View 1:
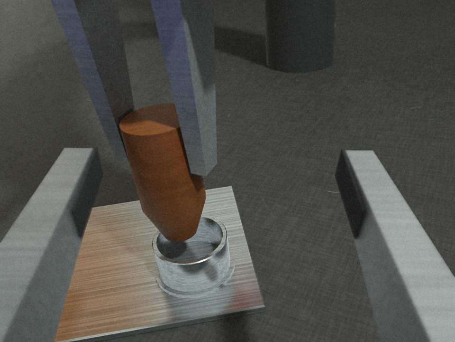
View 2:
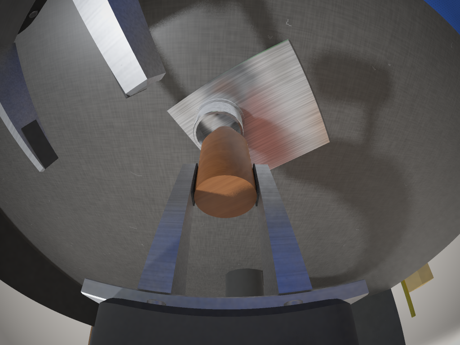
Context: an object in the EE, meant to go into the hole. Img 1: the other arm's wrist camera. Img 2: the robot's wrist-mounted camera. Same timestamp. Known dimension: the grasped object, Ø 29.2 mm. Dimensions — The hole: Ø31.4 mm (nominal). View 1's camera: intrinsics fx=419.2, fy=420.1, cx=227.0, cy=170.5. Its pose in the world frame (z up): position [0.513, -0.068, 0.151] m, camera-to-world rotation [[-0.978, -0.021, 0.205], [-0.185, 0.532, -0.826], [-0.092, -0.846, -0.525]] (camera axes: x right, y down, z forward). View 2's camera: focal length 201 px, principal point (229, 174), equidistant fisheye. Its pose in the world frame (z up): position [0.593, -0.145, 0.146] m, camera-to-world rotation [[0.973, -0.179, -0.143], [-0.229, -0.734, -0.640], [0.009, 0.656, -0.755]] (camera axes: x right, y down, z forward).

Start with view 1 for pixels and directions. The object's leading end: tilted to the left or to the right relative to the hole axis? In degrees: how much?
Right, 0.9°

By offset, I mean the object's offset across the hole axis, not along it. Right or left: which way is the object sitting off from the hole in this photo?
left

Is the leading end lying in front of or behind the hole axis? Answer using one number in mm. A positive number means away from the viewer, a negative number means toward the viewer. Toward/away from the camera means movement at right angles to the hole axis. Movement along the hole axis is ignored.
+2.7

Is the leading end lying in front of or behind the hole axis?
Behind
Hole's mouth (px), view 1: (189, 237)
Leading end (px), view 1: (180, 230)
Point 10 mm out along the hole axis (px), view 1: (186, 220)
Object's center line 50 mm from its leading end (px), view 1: (159, 135)
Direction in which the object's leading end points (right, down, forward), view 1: [0.11, 0.84, 0.52]
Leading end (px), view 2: (224, 136)
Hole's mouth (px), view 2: (218, 134)
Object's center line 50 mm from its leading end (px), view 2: (225, 187)
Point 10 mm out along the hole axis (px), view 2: (217, 141)
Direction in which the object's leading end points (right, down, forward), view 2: [-0.02, -0.65, 0.76]
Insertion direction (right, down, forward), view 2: [-0.01, -0.66, 0.75]
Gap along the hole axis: 2.9 mm
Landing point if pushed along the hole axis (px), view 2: (224, 134)
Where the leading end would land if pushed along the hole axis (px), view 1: (181, 235)

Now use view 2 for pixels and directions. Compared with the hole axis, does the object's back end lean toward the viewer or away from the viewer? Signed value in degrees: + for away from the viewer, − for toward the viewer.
-0.5
